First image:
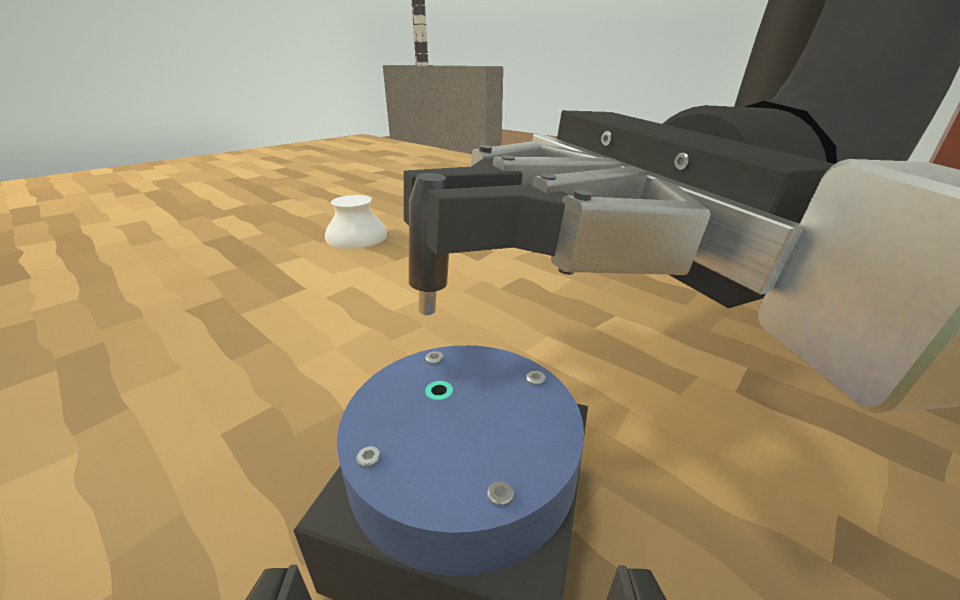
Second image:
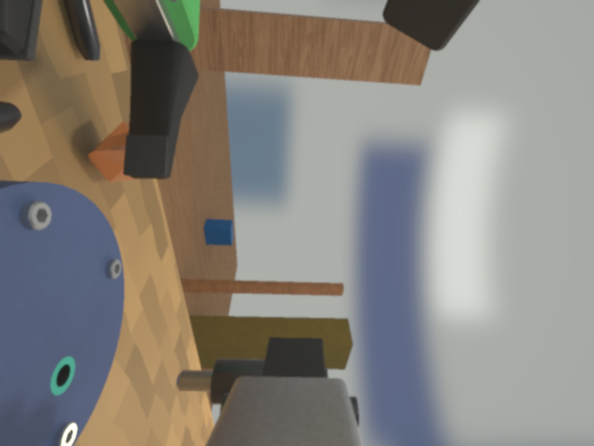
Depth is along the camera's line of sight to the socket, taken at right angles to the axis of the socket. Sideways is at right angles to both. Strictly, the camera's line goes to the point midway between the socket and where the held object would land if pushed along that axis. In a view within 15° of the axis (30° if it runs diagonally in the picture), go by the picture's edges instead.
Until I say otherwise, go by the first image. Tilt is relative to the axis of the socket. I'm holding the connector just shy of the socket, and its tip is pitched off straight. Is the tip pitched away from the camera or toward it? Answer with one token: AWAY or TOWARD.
AWAY
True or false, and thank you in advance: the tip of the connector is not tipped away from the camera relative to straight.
False
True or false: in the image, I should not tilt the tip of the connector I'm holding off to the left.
True
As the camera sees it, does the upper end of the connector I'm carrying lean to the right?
Yes
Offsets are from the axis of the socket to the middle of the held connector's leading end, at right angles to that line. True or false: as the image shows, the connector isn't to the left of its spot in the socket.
False
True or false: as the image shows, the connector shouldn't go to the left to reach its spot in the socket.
True
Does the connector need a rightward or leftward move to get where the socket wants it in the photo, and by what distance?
Rightward, 2.2 mm
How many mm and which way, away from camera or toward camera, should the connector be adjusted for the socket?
2.3 mm toward the camera.
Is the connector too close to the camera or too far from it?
Too far
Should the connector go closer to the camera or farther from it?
Closer
